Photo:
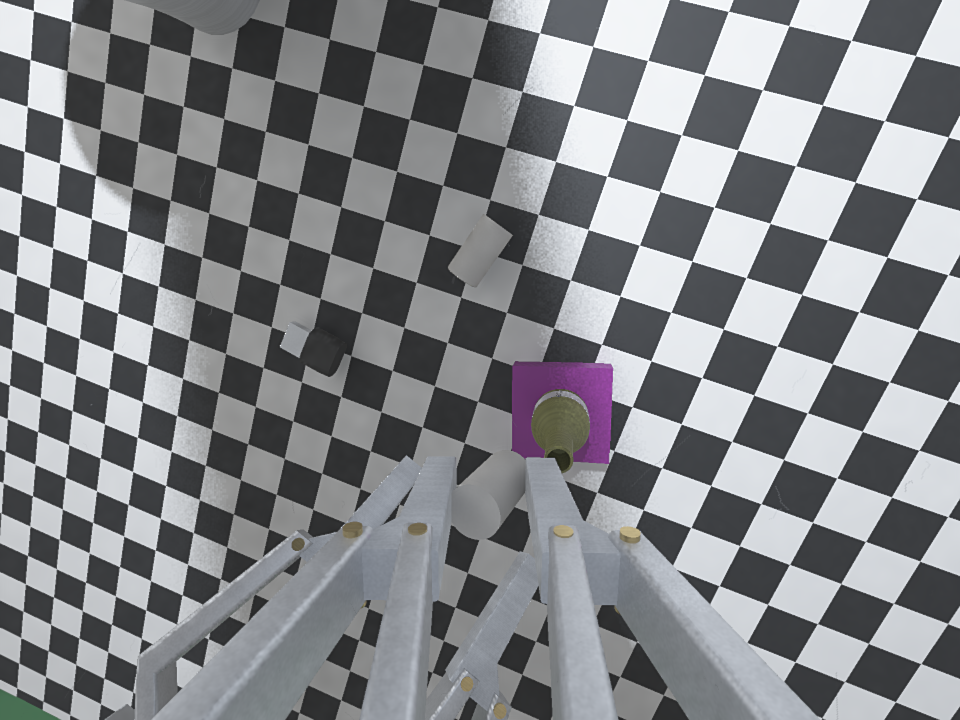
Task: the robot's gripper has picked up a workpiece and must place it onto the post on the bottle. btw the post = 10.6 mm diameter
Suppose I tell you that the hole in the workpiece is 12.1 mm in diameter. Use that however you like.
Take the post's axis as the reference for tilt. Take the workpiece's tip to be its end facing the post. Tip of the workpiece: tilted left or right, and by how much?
Right by 13°

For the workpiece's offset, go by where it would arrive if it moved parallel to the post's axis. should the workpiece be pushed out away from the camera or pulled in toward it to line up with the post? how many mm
pulled in toward the camera, 3.9 mm

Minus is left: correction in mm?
16.7 mm

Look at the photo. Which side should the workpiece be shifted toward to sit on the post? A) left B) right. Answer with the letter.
B
